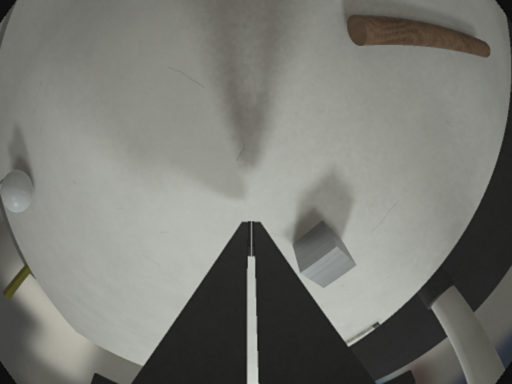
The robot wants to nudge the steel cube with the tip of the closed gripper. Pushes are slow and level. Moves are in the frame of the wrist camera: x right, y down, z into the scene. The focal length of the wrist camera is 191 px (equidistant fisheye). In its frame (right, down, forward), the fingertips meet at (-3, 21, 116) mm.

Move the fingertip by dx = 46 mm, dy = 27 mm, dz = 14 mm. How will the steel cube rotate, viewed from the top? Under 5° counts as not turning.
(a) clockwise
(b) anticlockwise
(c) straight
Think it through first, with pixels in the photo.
The push goes from (251, 225) to (315, 257).
In the photo, it goes mostly right.
The center of mass is at (323, 255). Projected to the push's height, it's at (326, 261).
The push's line passes through the center of mass.
Pushing right, through the center of mass, slides it with almost no turn.
Answer: c

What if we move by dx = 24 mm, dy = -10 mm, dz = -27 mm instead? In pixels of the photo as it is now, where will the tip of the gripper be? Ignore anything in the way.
(300, 214)

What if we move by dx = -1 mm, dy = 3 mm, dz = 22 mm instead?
(250, 224)

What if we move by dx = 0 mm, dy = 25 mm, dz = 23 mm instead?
(252, 252)
